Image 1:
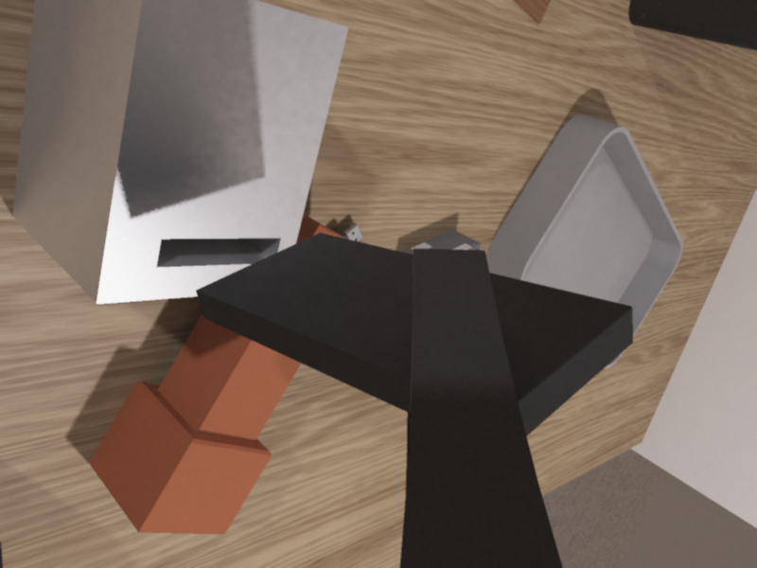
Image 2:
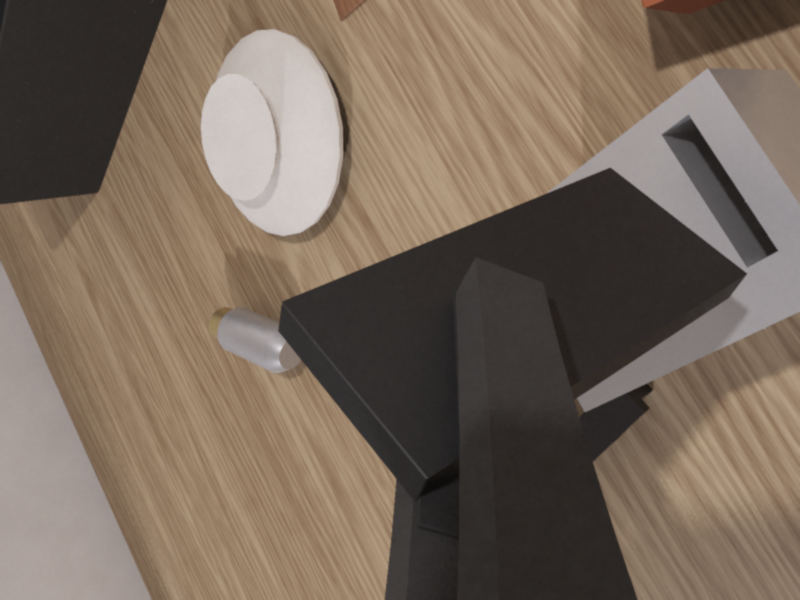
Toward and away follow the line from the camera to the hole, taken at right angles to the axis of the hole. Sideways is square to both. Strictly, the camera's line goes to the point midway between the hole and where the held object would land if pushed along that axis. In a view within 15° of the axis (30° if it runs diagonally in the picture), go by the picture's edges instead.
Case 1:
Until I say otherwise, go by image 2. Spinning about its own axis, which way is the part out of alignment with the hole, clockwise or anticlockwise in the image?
It's out anticlockwise.
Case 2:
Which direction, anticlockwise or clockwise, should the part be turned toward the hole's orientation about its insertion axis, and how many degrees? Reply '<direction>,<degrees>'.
clockwise,21.4
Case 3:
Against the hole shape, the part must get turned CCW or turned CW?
CW
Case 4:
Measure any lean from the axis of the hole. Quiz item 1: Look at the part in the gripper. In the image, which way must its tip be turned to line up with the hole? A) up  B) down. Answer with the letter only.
B
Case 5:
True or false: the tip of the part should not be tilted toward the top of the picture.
True
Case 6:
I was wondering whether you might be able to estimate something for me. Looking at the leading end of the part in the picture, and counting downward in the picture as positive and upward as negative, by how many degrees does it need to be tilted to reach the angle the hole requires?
+5.4°
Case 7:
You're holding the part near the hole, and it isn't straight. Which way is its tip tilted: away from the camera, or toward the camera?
toward
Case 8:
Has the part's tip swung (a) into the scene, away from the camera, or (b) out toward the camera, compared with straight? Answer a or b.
b
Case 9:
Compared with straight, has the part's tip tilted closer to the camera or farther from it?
Closer to the camera.
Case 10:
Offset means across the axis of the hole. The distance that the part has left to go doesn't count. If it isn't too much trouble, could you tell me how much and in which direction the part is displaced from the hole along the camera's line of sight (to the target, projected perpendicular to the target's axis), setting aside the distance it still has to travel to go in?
3.1 mm away from the camera
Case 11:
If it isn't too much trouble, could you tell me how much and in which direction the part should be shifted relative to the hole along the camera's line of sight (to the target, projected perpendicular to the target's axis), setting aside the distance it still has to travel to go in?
3.1 mm toward the camera
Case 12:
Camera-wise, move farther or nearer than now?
Nearer
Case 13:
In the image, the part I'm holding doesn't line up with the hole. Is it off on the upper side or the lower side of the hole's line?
lower
